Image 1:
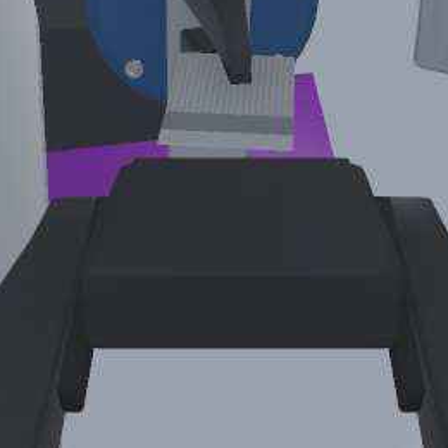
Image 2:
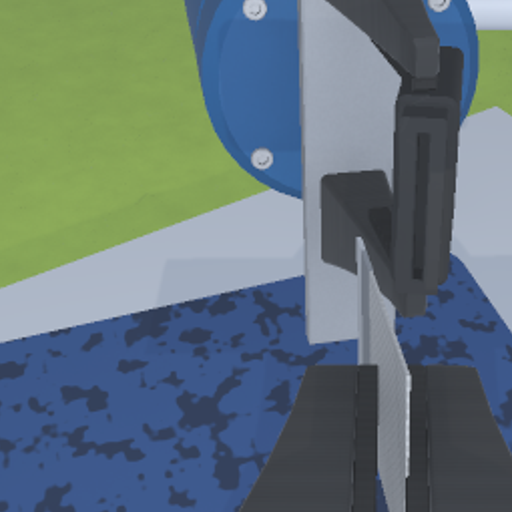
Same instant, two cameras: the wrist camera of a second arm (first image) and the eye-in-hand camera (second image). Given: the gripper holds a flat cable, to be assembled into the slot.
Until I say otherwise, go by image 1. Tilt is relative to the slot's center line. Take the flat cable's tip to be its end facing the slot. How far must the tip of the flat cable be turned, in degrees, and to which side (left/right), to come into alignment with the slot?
3 degrees, right
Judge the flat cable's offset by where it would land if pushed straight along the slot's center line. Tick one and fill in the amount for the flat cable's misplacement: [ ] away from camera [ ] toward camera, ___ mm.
Away from camera, 6.0 mm
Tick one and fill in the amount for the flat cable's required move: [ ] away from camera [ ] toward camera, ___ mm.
Toward camera, 6.0 mm
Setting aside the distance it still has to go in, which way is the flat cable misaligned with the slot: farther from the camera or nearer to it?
Farther
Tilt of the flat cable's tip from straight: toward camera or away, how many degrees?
Away, 16°
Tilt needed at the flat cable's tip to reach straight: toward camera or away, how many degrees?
Toward, 16°
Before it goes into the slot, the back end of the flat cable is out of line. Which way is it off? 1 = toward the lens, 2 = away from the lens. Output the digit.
1
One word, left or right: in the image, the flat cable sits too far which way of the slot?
left
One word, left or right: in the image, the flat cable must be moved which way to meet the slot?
right
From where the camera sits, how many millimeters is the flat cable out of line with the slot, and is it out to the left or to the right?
2.8 mm, to the left
